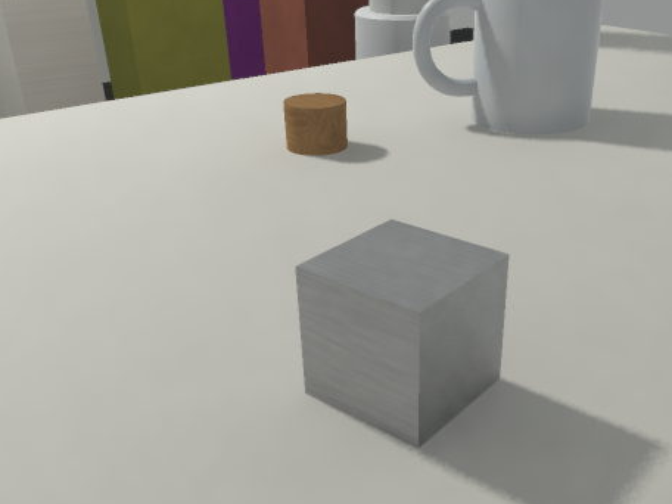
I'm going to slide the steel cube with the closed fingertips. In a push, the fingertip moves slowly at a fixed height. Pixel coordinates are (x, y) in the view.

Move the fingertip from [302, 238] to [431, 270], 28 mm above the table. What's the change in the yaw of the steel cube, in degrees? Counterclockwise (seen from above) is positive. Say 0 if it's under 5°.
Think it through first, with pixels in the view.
In the view, it goes mostly right.
The center of mass is at [403, 325]. Projected to the push's height, it's at [403, 295].
The push's line passes above the center of mass.
Pushing right, above the center of mass, turns it clockwise.
Answer: -29
